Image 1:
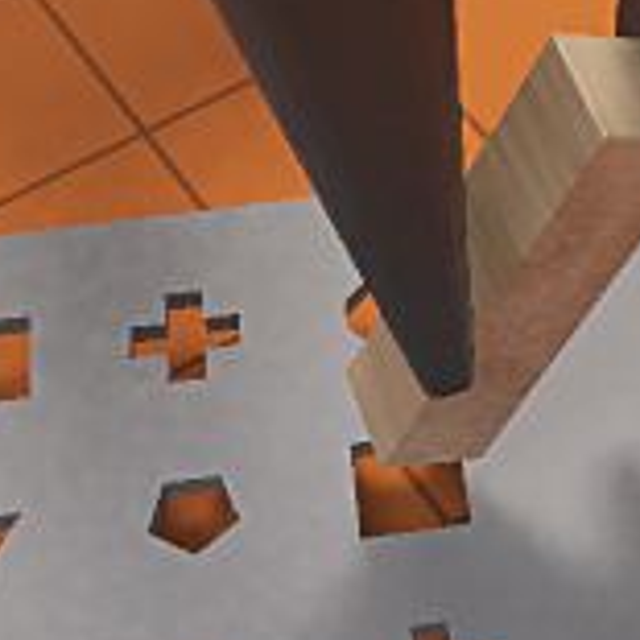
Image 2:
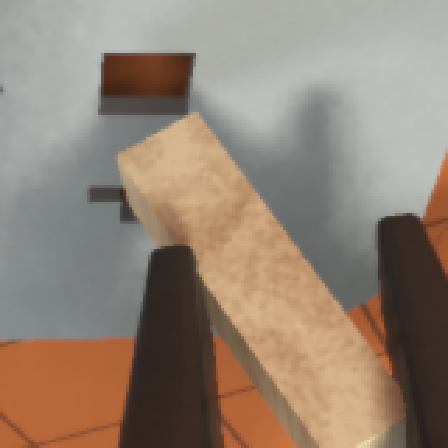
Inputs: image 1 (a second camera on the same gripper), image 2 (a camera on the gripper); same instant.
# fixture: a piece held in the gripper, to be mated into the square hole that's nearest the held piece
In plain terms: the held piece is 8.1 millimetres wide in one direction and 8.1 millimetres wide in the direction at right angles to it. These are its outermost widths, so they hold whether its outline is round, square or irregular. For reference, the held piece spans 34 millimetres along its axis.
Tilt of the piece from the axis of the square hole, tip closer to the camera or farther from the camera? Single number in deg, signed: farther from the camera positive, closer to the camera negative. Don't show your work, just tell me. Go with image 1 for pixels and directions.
-2

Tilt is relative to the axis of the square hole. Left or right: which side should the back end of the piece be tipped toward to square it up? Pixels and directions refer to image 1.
Left

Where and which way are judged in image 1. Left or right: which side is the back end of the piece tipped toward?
Right

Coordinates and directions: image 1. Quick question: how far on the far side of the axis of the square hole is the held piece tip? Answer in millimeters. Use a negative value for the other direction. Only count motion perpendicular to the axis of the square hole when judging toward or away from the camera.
0

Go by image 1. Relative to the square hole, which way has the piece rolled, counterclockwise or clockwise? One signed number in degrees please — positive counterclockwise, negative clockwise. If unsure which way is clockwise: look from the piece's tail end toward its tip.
13

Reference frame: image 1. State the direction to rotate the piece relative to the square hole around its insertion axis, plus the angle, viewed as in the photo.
clockwise, 13°
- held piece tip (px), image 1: [412, 417]
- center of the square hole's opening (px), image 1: [409, 483]
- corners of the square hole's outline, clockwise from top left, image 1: [349, 443], [457, 429], [472, 523], [360, 539]
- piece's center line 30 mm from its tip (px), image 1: [601, 137]
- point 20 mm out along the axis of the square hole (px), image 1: [392, 329]
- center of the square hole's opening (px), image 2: [146, 84]
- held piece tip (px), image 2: [161, 157]
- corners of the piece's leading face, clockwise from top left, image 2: [114, 154], [195, 109], [204, 161], [128, 203]
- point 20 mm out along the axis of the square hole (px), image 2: [162, 264]
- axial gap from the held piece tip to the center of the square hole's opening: 9 mm
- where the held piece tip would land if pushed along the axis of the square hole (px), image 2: [153, 82]
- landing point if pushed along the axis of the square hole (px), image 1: [418, 479]

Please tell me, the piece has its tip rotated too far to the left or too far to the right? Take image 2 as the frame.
Too far to the left.

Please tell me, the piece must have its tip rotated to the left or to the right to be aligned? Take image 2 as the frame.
To the right.
